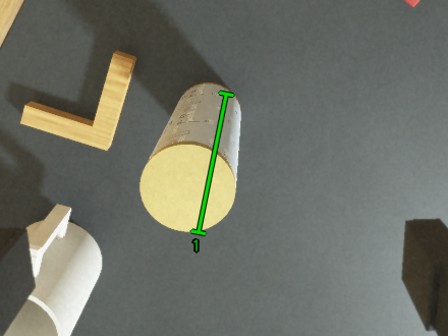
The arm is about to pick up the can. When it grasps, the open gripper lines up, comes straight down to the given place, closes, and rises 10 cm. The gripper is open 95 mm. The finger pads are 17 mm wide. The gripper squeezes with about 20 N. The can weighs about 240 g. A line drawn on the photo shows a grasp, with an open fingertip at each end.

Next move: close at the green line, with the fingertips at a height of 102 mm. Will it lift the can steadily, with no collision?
Yes.
